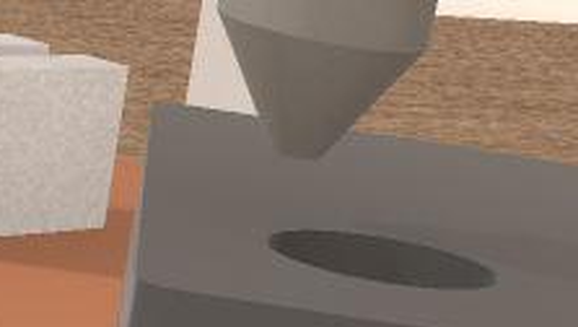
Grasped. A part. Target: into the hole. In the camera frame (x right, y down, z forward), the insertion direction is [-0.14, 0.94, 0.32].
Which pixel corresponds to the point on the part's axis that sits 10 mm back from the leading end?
x=322, y=27
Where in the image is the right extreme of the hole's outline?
x=499, y=278
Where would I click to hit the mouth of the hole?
x=382, y=258
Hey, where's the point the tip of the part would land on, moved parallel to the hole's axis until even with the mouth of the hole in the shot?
x=285, y=212
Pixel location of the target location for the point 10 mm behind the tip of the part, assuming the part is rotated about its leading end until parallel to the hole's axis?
x=317, y=26
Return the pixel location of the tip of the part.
x=295, y=153
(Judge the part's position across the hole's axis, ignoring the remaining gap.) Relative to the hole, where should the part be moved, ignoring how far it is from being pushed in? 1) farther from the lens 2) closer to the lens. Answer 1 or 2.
2
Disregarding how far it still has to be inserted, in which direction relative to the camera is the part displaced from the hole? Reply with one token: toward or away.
away
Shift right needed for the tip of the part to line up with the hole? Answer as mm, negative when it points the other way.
8
